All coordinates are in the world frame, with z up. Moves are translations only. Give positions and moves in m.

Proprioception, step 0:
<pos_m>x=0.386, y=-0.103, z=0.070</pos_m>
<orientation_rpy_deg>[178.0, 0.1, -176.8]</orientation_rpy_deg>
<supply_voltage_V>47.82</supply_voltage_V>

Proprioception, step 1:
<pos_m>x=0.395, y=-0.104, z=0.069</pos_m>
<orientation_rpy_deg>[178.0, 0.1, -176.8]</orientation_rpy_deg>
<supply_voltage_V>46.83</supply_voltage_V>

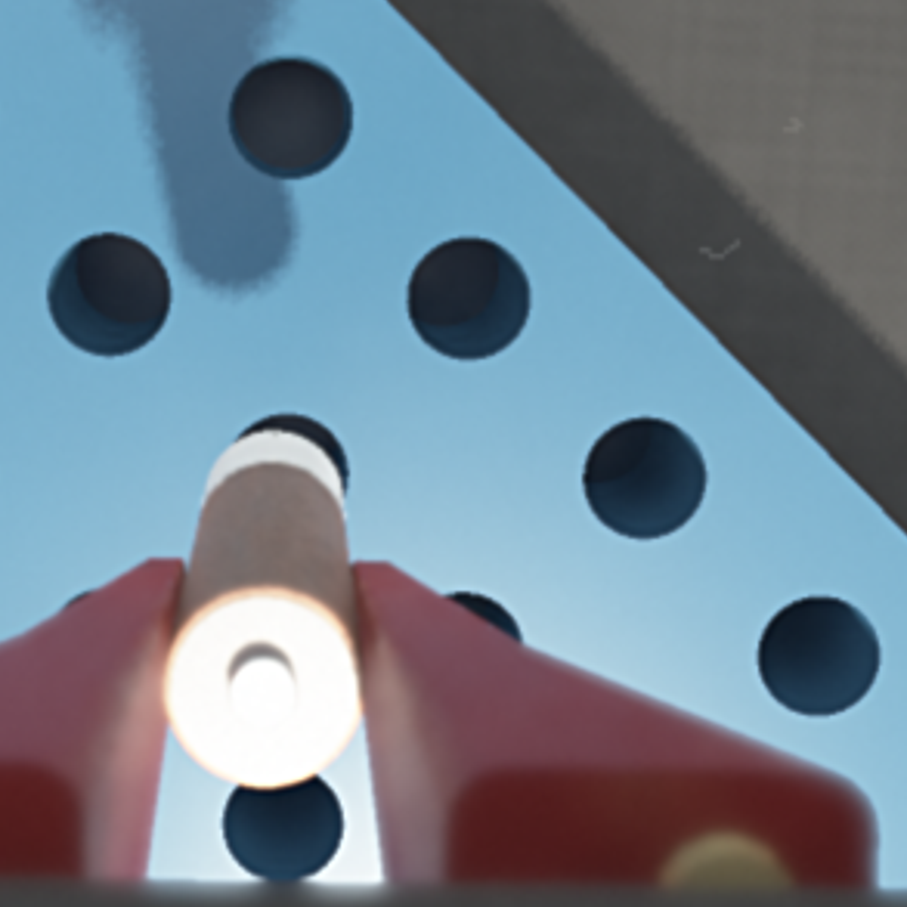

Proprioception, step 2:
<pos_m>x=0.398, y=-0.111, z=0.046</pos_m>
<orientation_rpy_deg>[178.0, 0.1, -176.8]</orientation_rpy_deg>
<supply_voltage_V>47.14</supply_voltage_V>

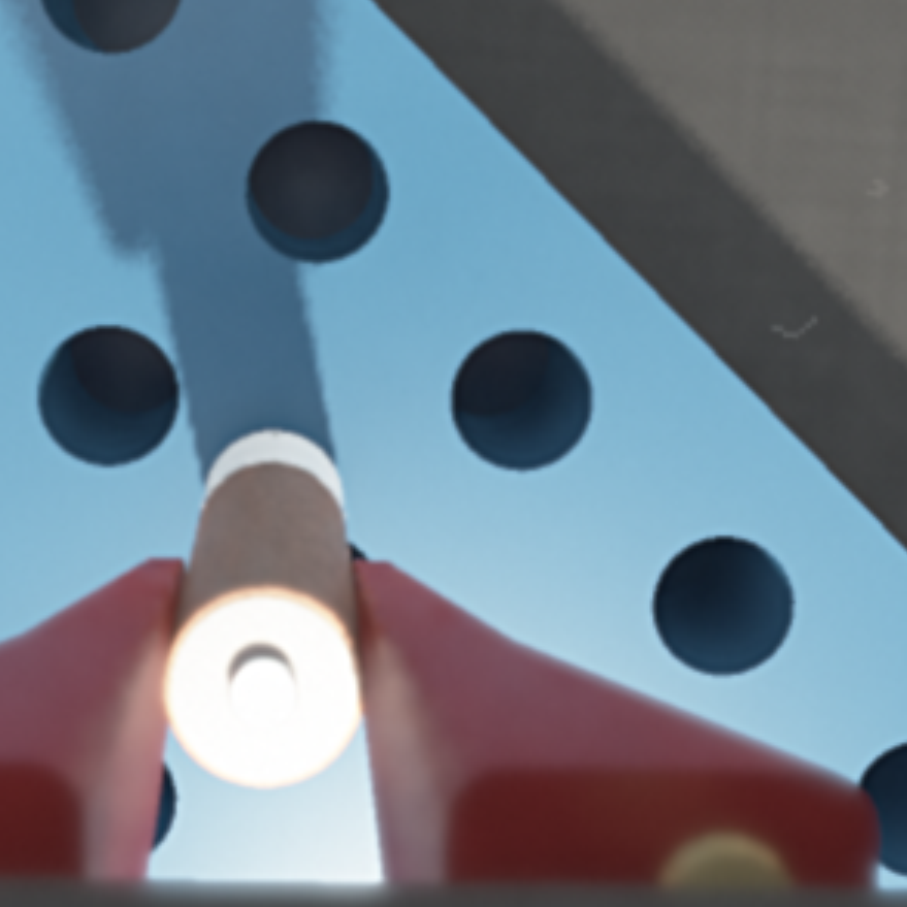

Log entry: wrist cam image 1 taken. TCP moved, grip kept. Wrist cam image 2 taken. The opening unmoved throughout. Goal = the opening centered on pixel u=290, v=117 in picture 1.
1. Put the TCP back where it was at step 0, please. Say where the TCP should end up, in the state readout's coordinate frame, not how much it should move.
x=0.386, y=-0.103, z=0.070

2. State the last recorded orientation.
[178.0, 0.1, -176.8]

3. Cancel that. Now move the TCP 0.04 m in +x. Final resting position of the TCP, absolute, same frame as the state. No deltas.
x=0.438, y=-0.111, z=0.046
